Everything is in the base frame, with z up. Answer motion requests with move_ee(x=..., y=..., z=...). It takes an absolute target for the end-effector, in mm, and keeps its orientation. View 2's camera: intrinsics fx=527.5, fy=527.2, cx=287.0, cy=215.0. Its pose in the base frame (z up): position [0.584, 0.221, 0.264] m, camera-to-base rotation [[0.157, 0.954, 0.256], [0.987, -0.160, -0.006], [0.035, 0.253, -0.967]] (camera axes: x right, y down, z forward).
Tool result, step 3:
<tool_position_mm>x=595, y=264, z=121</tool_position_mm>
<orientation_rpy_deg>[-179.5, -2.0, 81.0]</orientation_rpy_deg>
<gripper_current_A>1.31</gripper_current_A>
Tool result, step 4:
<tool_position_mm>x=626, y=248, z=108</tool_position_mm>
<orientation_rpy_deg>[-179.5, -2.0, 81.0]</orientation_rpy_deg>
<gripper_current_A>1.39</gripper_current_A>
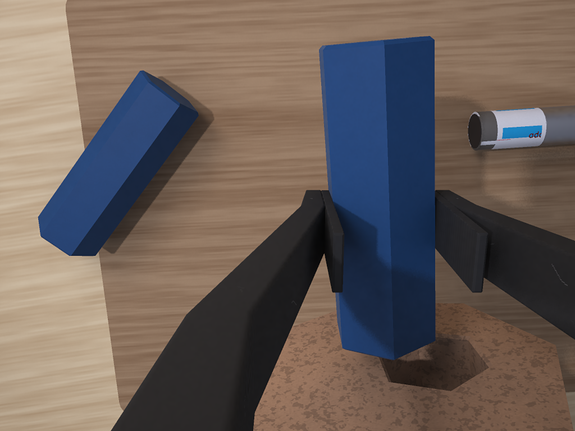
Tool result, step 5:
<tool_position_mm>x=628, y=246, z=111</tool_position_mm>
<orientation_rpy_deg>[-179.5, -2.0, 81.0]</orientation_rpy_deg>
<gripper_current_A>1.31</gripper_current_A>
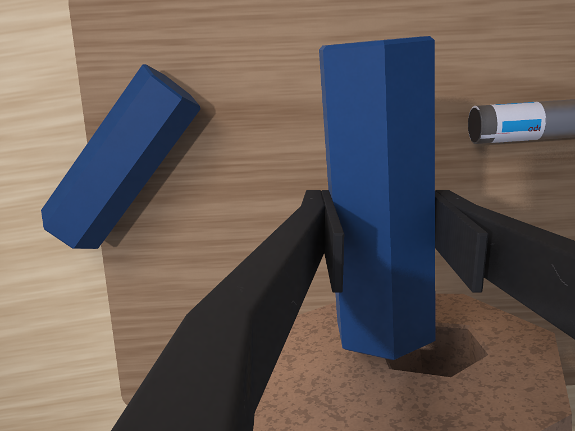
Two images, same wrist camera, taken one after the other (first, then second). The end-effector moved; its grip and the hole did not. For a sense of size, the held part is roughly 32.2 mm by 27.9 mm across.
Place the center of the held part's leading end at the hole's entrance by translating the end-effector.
move_ee(x=635, y=261, z=111)
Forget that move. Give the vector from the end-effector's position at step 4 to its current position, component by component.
x=2, y=-2, z=3
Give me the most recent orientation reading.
[-179.5, -2.0, 81.0]
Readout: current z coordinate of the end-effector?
111
